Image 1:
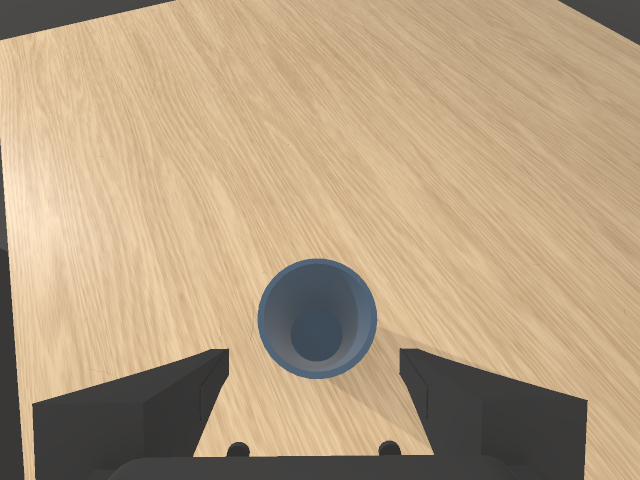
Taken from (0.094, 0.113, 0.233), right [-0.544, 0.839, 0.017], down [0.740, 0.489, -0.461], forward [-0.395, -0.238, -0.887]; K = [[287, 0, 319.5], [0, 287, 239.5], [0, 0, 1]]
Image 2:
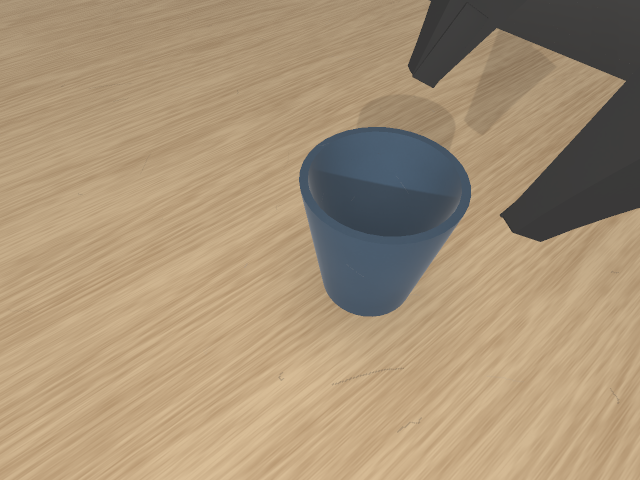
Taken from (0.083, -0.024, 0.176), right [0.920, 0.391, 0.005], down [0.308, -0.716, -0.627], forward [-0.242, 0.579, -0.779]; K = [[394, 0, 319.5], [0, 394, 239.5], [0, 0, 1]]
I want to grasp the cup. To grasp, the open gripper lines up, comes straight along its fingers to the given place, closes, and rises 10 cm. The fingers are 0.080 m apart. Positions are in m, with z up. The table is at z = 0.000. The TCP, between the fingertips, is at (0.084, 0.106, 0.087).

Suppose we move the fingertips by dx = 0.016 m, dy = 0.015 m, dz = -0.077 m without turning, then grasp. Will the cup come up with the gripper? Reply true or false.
false
